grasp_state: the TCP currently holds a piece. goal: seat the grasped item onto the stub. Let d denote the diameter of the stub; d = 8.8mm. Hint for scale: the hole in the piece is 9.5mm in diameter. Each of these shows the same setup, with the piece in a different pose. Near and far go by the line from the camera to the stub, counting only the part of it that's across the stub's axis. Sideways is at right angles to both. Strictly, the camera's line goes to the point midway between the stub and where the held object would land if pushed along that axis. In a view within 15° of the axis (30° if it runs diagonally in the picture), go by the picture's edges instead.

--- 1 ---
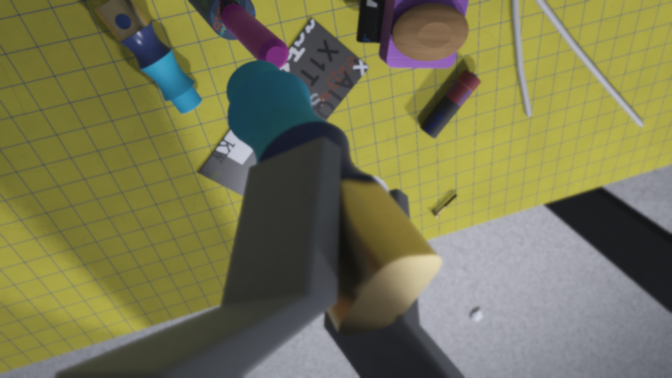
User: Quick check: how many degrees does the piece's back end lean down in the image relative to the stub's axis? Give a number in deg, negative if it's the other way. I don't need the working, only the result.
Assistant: 5

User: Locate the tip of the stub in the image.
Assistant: (275, 56)

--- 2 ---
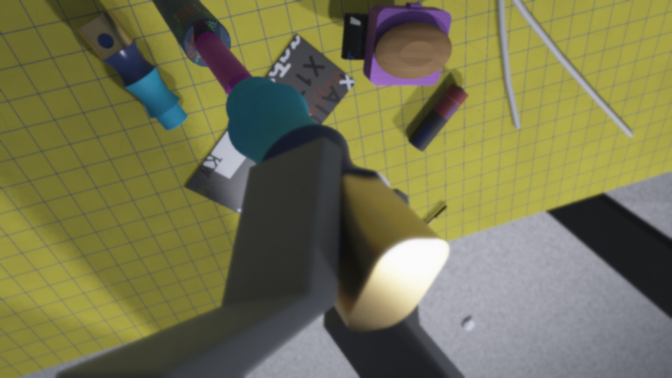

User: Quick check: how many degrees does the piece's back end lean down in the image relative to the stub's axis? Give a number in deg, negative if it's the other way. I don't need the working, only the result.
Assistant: 0

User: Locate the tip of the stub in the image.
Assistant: (244, 91)

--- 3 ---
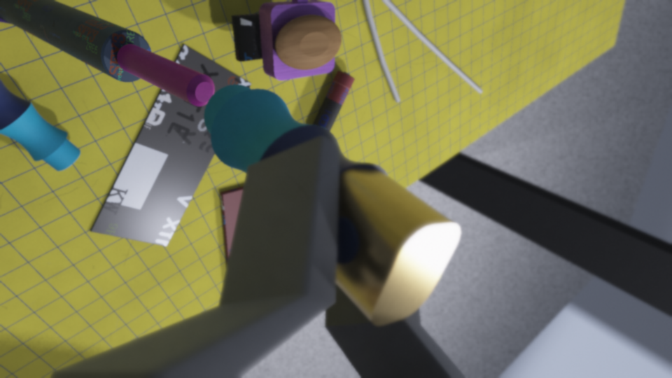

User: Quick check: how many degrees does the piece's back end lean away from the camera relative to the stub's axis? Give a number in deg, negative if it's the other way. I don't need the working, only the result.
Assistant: -11

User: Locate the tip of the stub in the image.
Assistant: (204, 92)

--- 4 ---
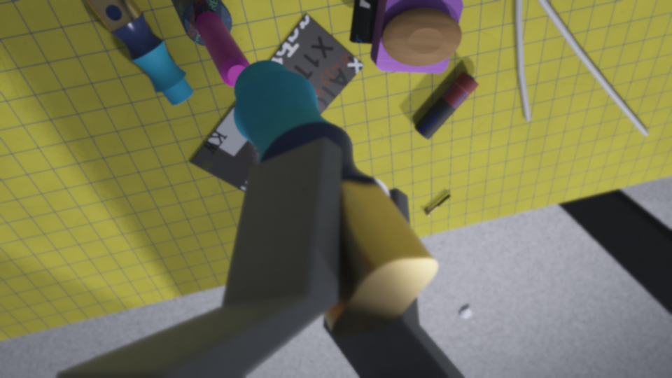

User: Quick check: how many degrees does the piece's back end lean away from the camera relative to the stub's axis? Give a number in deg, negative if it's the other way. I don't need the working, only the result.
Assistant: 2

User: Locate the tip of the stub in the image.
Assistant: (238, 74)

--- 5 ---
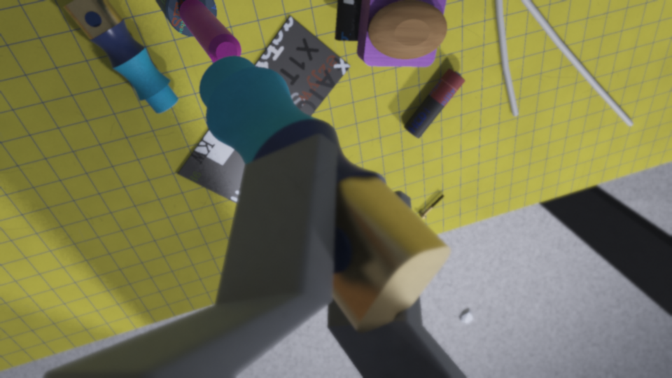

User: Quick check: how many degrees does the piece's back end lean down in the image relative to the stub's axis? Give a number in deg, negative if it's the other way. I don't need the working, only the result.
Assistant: 8

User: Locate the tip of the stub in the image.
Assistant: (226, 52)

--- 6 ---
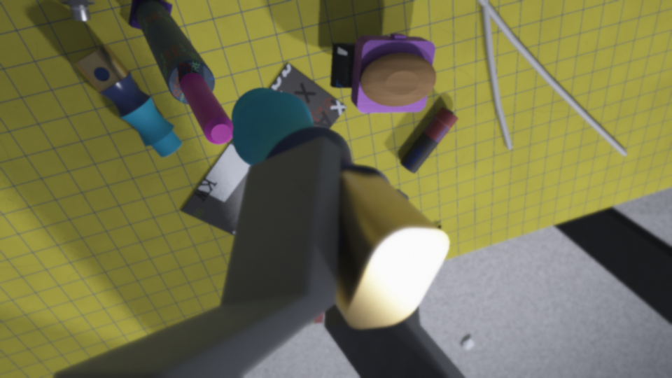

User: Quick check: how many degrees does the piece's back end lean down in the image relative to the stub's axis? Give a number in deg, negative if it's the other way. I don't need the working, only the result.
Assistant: -2

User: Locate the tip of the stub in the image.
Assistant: (221, 133)

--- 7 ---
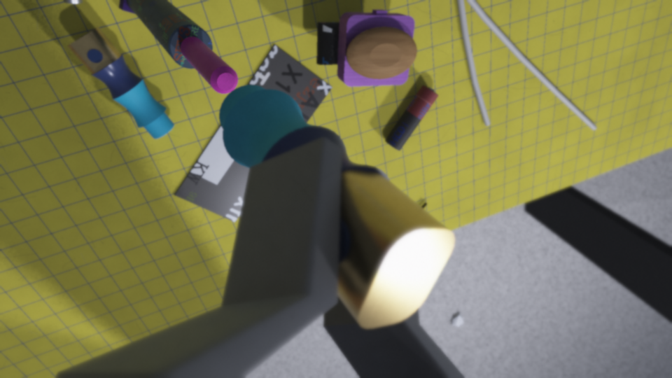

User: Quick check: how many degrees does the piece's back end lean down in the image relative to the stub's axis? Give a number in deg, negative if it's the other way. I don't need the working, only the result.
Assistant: 0

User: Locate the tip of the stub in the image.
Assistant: (226, 81)

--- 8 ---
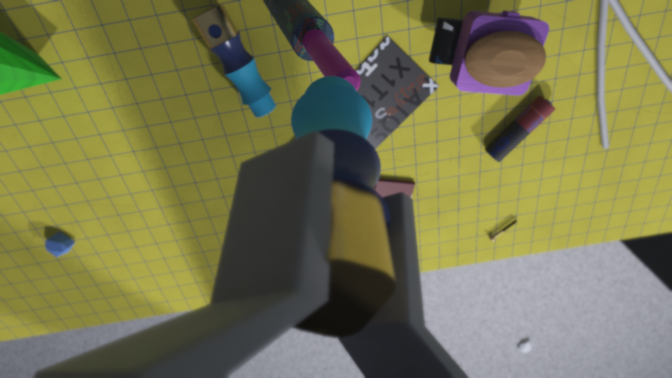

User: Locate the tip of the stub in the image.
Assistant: (348, 85)
